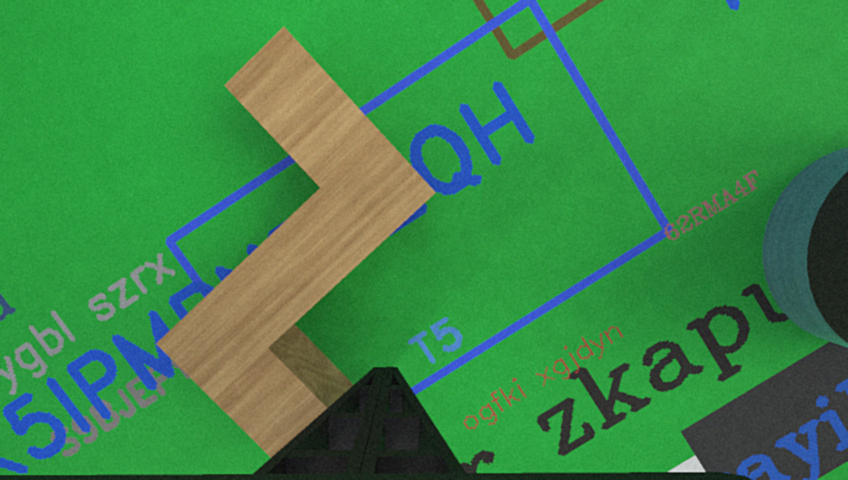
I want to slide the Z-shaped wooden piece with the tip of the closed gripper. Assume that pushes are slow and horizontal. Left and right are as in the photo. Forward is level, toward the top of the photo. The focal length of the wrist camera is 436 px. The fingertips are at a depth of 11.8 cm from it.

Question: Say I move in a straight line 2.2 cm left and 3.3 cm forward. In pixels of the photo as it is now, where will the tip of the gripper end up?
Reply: (301, 255)

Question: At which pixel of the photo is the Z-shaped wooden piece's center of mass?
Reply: (305, 262)

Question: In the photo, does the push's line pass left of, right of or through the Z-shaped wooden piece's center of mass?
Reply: Through it

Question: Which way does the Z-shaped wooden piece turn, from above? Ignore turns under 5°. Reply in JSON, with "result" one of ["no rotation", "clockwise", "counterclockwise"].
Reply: {"result": "no rotation"}

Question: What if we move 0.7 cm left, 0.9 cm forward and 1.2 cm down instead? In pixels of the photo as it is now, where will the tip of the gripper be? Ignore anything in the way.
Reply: (364, 330)

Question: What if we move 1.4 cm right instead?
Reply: (438, 378)

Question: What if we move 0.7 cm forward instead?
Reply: (385, 349)

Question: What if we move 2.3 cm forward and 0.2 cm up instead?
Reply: (384, 294)
